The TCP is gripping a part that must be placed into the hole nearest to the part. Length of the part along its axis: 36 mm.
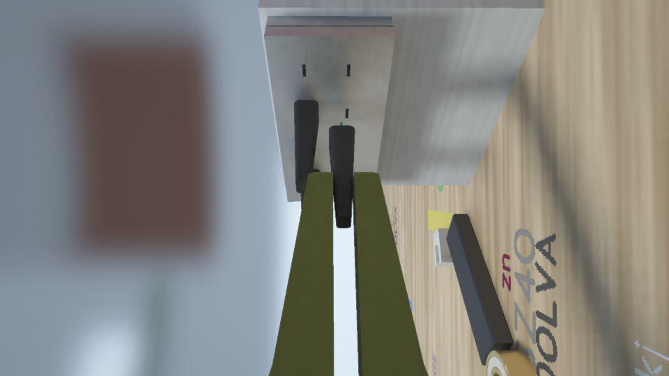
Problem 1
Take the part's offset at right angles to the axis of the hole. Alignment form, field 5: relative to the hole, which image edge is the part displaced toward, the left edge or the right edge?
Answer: Left edge
